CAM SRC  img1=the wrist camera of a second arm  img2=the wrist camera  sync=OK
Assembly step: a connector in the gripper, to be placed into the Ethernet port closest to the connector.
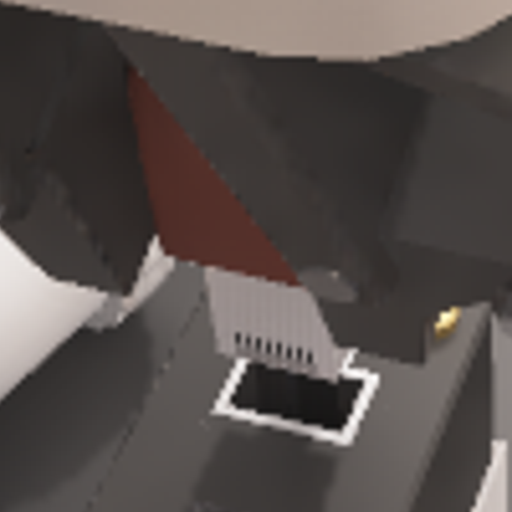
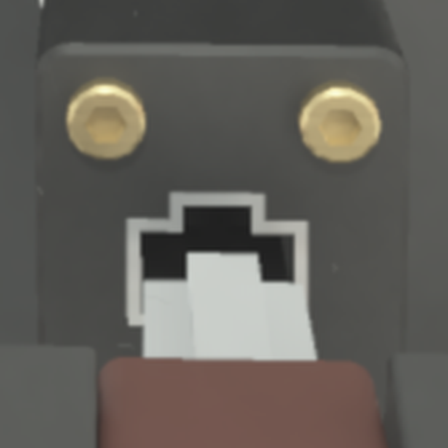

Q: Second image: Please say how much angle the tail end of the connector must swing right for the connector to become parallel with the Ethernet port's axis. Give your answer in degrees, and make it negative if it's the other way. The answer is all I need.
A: 0
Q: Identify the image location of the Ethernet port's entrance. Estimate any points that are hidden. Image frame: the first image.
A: [296, 393]
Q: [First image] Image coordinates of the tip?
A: [290, 342]
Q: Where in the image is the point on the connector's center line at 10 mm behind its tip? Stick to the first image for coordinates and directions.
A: [280, 269]
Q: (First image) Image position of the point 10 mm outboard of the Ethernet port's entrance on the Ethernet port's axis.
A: [287, 325]
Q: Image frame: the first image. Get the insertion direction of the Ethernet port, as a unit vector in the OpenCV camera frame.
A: [0.04, 0.64, 0.77]
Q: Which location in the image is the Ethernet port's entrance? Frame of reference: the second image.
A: [217, 273]
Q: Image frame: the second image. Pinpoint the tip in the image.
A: [222, 322]
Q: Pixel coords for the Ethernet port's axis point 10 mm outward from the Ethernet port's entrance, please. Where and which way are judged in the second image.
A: [223, 341]
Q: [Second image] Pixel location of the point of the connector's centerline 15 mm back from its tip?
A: [234, 439]
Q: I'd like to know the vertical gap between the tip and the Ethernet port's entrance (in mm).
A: 7.5 mm
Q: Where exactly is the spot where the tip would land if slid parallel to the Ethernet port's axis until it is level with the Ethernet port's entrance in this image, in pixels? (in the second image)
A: [217, 272]
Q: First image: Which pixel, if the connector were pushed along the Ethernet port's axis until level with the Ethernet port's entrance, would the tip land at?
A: [297, 392]
